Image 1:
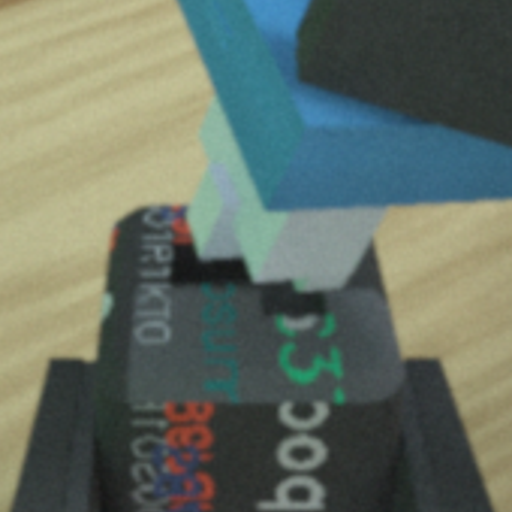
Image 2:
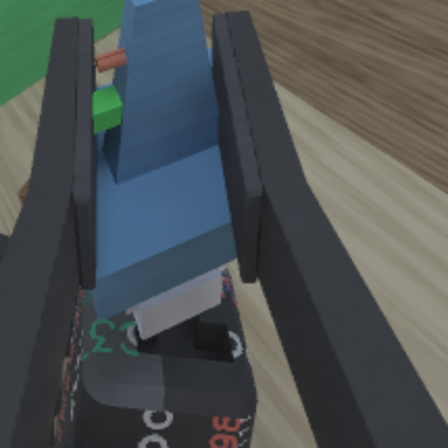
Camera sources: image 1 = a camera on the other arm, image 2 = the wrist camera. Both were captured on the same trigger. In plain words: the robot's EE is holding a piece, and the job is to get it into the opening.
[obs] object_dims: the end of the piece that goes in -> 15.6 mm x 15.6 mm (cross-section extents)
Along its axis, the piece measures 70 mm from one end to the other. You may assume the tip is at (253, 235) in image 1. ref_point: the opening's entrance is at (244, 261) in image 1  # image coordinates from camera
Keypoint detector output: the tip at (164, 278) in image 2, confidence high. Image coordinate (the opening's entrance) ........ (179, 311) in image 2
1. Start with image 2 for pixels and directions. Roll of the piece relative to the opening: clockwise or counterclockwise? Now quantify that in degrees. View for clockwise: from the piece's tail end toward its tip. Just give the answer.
counterclockwise, 20 degrees

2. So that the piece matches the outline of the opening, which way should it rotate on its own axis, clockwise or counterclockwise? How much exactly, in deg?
clockwise, 20 degrees

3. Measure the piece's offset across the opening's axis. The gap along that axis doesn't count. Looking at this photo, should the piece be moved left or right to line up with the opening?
It should be moved right.

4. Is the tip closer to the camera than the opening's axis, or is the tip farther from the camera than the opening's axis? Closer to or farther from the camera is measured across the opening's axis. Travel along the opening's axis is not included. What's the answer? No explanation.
closer

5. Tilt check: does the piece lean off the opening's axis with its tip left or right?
right

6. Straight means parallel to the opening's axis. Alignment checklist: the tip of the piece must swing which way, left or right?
left

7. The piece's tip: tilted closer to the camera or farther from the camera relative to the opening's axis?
farther
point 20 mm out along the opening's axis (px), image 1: (247, 114)
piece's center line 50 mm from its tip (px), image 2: (162, 85)
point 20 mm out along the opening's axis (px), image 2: (195, 213)
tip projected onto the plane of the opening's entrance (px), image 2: (158, 313)
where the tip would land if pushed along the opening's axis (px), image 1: (252, 286)

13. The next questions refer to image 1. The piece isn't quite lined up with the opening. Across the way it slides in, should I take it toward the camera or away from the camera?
away

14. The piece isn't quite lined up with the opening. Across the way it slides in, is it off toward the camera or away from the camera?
toward
